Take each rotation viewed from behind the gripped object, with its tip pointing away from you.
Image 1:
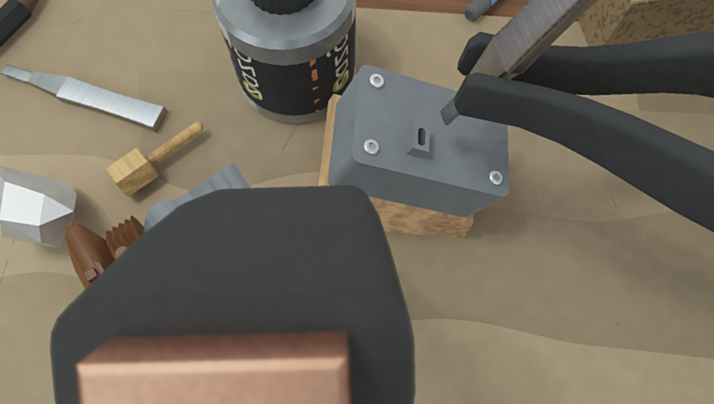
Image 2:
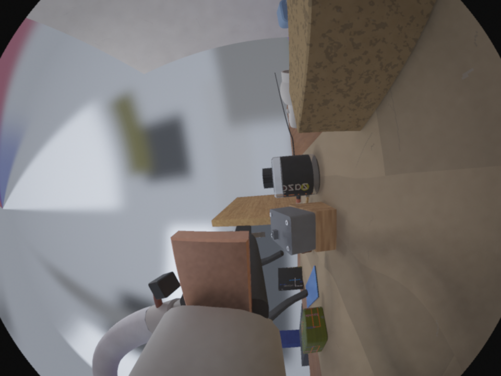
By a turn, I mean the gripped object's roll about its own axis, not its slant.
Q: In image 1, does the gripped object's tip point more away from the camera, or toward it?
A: Away
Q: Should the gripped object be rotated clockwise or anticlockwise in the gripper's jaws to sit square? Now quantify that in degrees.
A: 24° clockwise
